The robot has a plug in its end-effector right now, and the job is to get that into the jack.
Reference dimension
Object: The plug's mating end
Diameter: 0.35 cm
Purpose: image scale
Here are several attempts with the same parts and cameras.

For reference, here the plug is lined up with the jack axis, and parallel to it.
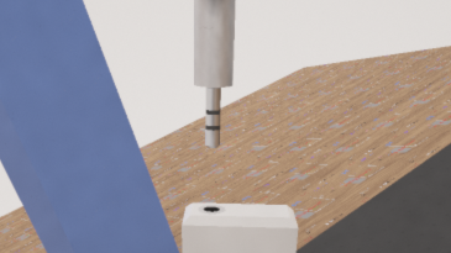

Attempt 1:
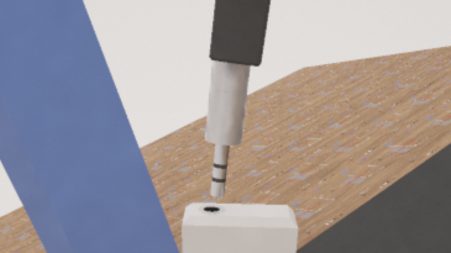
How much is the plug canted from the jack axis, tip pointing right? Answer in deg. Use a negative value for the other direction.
-5

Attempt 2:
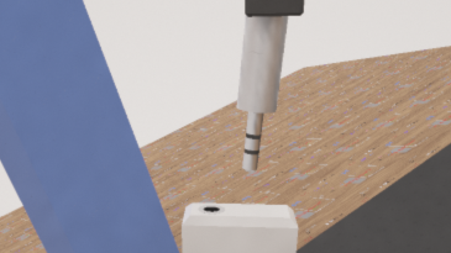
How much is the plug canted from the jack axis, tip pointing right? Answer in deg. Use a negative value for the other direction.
-4

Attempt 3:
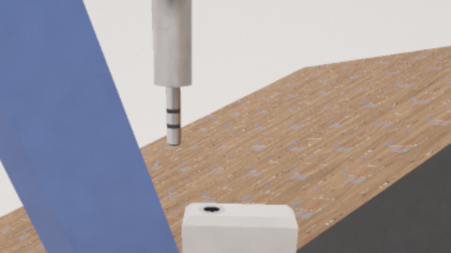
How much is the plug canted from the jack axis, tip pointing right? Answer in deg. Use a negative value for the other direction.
0

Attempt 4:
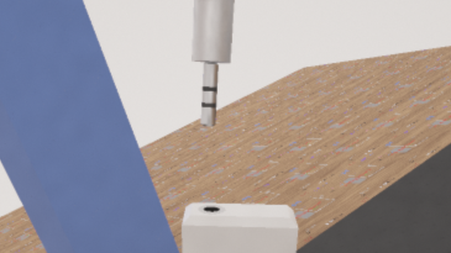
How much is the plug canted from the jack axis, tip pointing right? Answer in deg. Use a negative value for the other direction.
-2

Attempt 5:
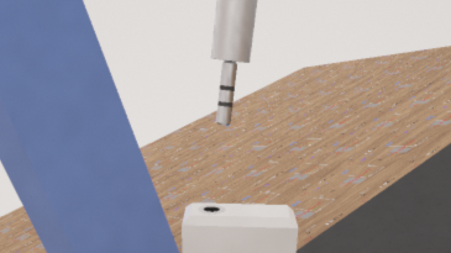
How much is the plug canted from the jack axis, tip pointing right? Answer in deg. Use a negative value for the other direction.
-5

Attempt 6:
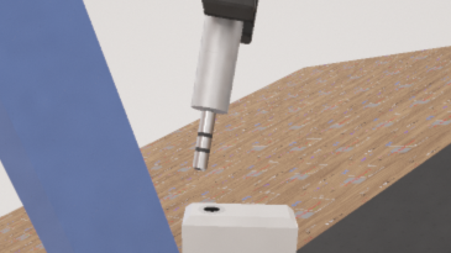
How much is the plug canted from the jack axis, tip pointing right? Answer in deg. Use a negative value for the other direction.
-9

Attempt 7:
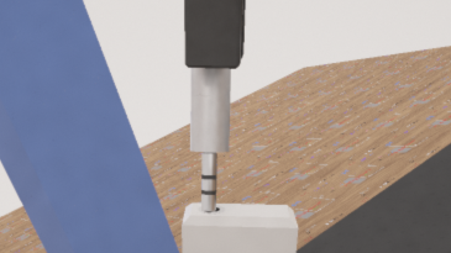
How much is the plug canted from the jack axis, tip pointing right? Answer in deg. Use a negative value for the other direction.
0
